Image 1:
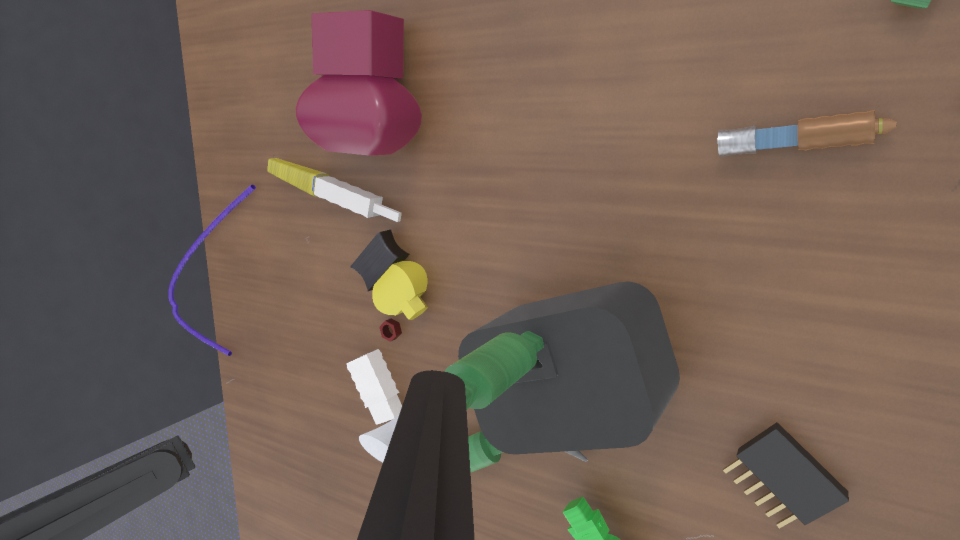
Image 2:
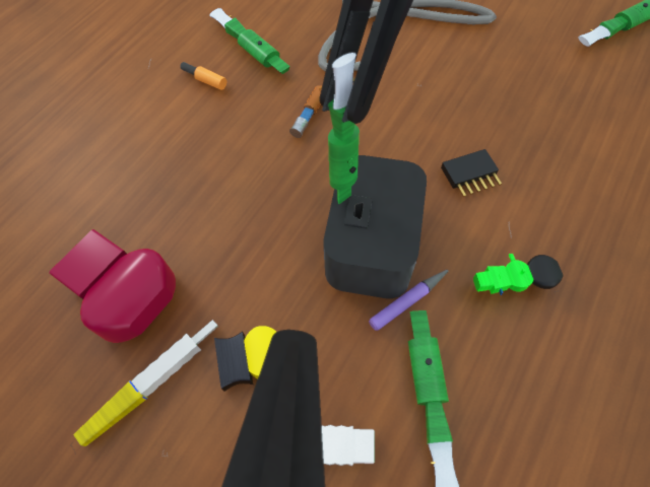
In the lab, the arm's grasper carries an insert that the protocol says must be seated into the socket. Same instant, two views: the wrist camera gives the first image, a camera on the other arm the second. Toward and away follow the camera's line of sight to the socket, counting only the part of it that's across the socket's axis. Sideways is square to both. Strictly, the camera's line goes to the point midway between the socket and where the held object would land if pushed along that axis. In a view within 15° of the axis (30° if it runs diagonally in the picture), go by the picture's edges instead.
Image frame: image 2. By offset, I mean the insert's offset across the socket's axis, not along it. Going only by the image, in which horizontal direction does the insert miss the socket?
Leftward

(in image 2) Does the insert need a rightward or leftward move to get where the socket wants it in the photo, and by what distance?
Rightward, 8.5 mm

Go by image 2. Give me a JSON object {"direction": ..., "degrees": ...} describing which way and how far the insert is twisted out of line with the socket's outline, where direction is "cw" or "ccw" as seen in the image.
{"direction": "cw", "degrees": 37.7}

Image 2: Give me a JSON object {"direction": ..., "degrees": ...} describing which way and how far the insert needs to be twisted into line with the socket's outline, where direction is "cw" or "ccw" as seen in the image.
{"direction": "ccw", "degrees": 37.7}

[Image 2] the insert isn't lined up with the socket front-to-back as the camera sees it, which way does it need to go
forward, toward the camera

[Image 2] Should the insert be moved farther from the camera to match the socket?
No

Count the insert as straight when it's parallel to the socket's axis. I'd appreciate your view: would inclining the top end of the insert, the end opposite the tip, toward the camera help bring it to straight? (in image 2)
Yes
